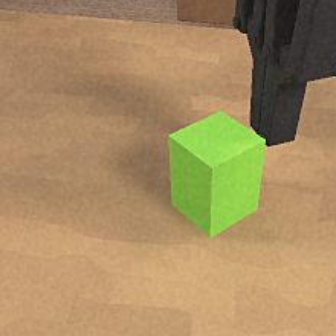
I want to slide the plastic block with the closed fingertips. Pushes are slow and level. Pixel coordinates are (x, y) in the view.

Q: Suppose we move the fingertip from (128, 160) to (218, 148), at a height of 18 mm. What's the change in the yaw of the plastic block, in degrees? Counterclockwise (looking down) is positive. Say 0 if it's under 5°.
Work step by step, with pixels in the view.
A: In the view, it goes mostly right.
The center of mass is at (215, 174).
The push's line passes above the center of mass.
Pushing right, above the center of mass, turns it clockwise.
Answer: -18
